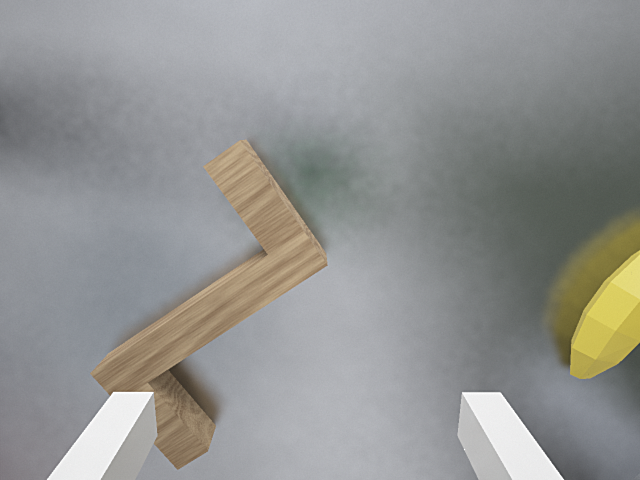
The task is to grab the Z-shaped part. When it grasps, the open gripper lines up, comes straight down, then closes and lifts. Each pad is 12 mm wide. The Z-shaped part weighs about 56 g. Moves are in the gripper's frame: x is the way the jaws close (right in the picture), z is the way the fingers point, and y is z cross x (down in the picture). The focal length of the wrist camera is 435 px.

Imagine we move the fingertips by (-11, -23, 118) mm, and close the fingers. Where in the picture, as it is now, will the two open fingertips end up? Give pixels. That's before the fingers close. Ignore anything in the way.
(213, 225) and (365, 227)

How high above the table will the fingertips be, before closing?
3 mm

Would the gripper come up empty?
No

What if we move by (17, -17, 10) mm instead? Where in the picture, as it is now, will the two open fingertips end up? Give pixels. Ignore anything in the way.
(230, 331) and (516, 333)

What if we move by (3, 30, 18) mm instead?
(193, 461) and (440, 461)

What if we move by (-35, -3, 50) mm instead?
(104, 318) and (316, 319)
